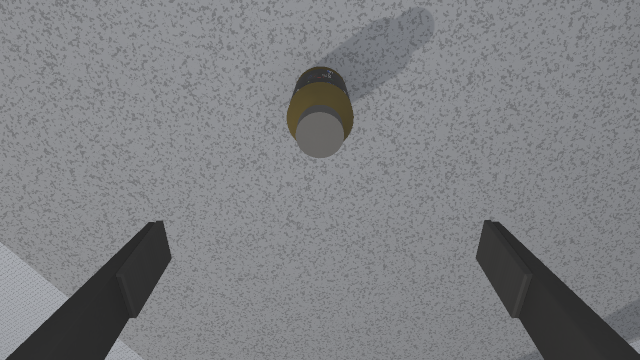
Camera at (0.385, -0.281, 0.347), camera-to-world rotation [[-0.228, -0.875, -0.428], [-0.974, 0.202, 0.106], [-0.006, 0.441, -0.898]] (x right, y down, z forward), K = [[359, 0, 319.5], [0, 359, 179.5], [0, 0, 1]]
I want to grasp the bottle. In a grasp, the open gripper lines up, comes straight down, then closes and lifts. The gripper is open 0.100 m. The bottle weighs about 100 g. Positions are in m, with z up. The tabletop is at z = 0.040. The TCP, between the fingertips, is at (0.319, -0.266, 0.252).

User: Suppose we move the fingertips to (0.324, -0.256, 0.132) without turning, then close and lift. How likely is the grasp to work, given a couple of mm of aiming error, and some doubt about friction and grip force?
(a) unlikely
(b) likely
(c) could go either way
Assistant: b
